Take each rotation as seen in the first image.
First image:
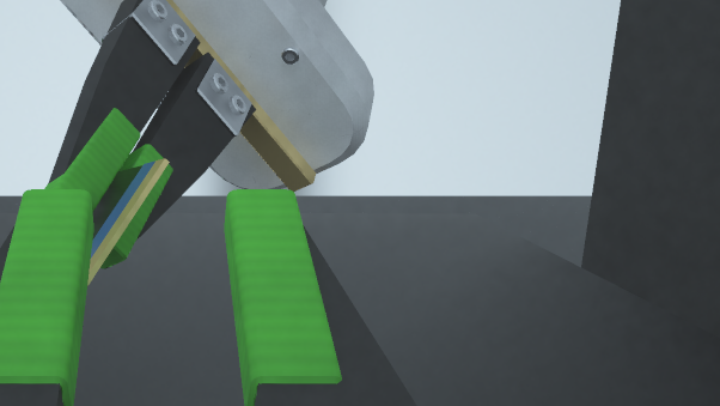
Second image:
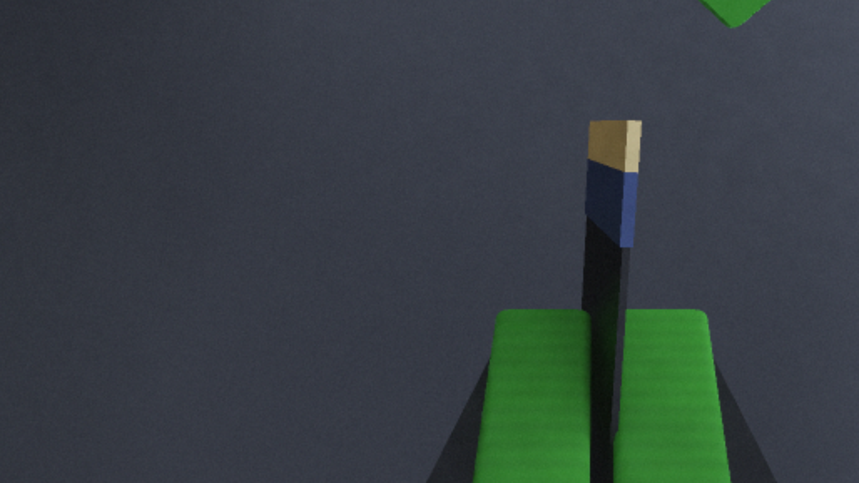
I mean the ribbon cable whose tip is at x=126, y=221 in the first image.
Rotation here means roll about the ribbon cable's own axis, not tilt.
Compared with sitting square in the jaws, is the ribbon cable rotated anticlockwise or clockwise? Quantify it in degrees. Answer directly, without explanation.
7° anticlockwise
